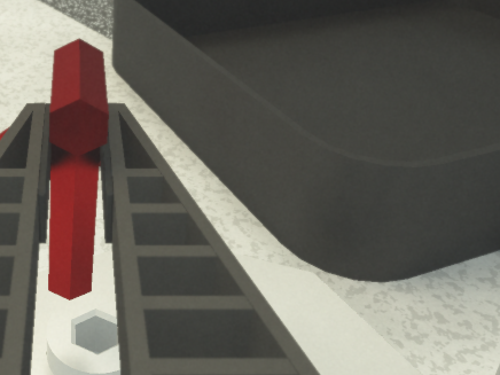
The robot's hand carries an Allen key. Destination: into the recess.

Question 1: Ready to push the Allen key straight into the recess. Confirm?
No. Tilt the Allen key's top 2° left, pivoting on its lower end. Move the Allen key 5.5 mm right and 0.6 mm to the far side. Then push it straight in.
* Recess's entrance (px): (96, 330)
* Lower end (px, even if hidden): (69, 284)
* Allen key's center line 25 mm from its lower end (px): (74, 181)
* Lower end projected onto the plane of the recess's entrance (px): (70, 333)
